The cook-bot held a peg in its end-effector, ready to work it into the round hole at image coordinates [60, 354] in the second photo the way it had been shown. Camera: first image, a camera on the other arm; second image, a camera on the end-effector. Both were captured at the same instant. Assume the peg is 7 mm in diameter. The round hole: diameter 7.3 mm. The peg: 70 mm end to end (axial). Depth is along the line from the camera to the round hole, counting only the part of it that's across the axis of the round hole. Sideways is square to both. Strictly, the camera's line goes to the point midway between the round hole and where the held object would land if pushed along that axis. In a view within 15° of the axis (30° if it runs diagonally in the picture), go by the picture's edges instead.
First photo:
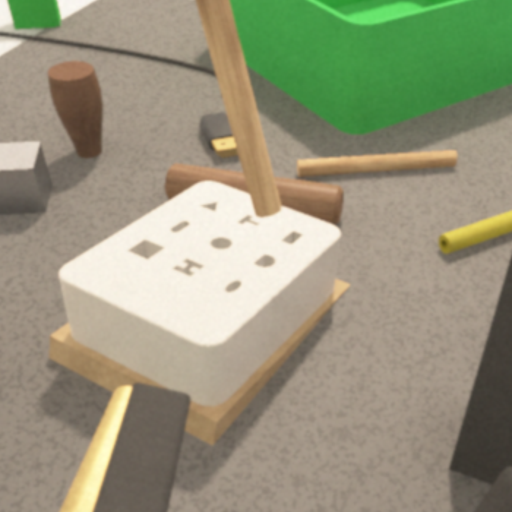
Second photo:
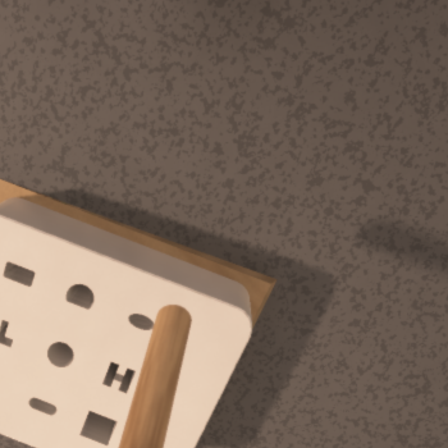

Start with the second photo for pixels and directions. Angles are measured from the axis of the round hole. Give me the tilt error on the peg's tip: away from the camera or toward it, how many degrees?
Toward the camera, 17°

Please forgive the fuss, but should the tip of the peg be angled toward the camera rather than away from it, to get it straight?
No

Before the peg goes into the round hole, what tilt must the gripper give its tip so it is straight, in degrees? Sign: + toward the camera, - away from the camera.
-17°

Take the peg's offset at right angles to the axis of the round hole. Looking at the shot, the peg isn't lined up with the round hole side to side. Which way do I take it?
Left

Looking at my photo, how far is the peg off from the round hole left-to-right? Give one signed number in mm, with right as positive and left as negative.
+20.1 mm

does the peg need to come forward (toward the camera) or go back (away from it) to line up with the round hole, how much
back, 32.5 mm
